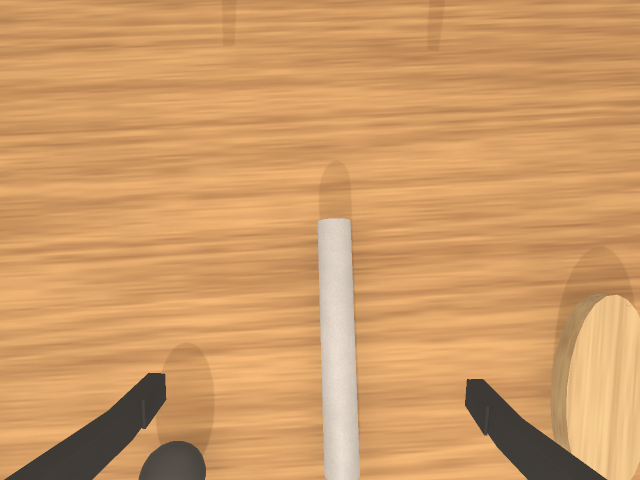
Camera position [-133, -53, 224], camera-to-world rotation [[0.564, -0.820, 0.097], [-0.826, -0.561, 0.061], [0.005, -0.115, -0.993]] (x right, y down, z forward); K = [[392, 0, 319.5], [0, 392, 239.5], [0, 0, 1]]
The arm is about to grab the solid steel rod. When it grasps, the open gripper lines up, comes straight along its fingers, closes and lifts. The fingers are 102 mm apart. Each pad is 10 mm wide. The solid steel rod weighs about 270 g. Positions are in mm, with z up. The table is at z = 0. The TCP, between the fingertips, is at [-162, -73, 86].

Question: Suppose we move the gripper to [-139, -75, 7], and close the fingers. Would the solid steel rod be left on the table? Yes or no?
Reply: No

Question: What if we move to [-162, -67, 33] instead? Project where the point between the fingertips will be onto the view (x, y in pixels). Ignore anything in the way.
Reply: [305, 352]

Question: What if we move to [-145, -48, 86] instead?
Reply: [285, 306]
